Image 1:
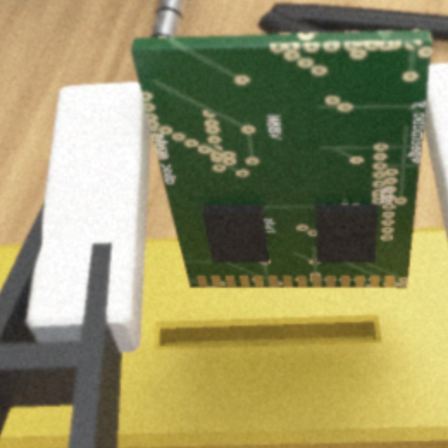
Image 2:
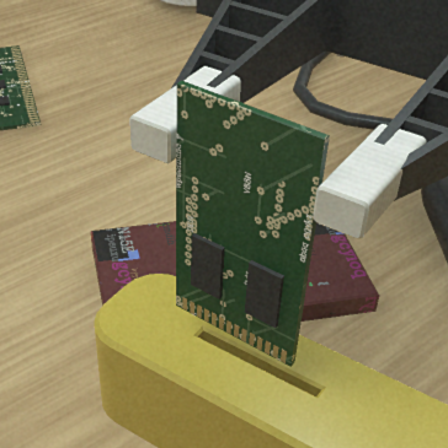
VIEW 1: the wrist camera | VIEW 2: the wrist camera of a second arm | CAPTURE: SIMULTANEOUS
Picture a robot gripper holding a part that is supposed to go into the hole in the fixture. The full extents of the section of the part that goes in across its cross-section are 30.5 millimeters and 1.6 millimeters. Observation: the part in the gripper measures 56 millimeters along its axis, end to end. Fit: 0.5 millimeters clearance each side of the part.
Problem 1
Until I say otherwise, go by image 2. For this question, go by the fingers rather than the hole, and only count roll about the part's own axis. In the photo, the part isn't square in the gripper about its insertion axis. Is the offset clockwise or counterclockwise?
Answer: Clockwise

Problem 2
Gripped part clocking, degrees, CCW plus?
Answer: -3°

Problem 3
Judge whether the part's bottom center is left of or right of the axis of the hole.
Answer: Left

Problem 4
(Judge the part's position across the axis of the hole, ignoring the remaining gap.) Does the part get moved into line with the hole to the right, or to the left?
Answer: right

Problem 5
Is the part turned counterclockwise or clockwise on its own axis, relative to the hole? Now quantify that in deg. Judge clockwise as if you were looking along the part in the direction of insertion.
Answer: Clockwise, 2 degrees

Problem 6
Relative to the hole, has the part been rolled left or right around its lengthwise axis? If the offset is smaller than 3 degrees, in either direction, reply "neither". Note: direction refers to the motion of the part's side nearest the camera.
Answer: neither

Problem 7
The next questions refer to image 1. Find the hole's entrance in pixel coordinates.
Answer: (266, 332)

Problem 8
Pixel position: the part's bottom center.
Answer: (297, 282)

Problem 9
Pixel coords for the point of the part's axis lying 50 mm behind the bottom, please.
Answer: (281, 71)

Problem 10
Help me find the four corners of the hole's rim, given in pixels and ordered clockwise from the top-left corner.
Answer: (159, 326), (374, 319), (376, 337), (158, 344)

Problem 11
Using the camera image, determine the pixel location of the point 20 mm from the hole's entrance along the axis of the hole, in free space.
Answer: (257, 269)

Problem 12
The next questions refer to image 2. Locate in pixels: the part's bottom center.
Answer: (233, 333)

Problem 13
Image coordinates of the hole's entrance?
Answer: (257, 360)

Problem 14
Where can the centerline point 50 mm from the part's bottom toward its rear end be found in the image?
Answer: (247, 135)

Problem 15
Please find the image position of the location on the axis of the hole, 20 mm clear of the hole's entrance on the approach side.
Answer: (264, 296)

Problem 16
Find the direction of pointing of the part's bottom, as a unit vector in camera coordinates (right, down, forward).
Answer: [-0.01, 0.73, 0.68]

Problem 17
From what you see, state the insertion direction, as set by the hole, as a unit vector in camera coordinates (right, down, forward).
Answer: [-0.01, 0.73, 0.68]

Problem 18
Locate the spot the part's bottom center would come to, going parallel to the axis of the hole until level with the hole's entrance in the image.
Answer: (231, 359)

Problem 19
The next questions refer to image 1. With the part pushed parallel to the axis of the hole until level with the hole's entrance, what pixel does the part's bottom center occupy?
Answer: (299, 308)

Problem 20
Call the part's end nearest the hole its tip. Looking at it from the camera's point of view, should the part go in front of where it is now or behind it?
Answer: front

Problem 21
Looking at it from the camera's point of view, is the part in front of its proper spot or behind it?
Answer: behind

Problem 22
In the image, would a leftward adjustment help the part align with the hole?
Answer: Yes

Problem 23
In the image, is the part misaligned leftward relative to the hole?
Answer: No
